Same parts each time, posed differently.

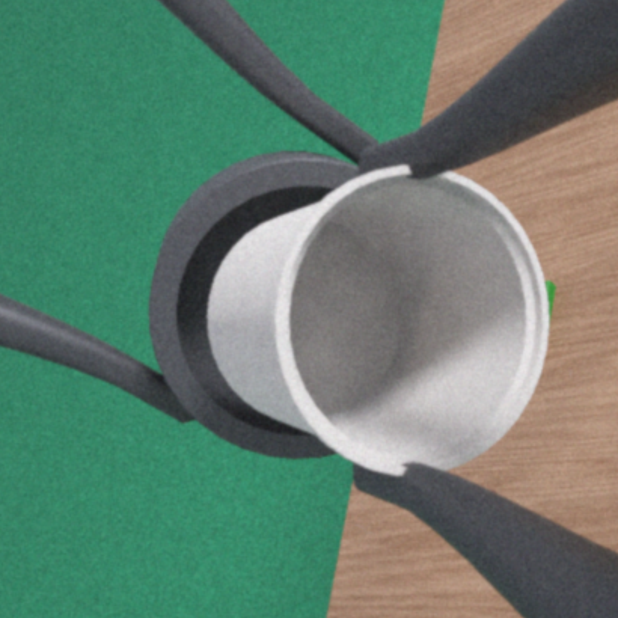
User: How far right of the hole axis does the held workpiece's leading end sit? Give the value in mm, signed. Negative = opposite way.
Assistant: -0.9

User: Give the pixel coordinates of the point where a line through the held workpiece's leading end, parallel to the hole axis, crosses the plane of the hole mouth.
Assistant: [302, 302]

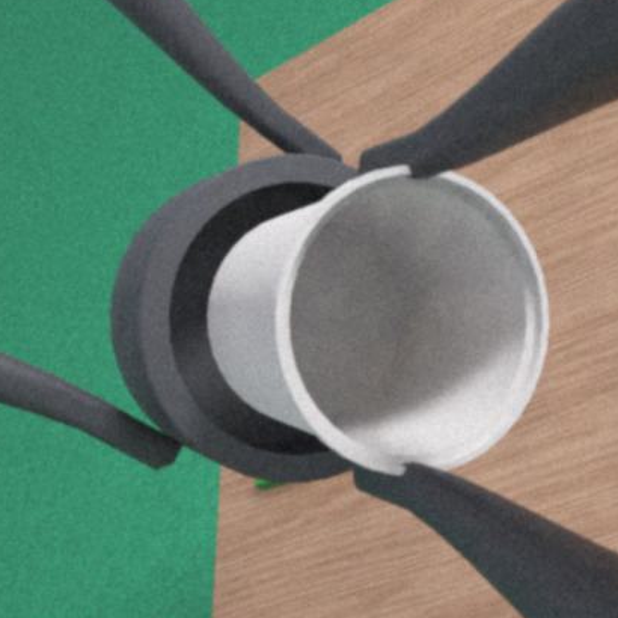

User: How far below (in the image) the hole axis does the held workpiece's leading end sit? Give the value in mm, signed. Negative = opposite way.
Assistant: 0.0

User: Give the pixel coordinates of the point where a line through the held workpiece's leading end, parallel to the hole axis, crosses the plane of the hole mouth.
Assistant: [305, 318]
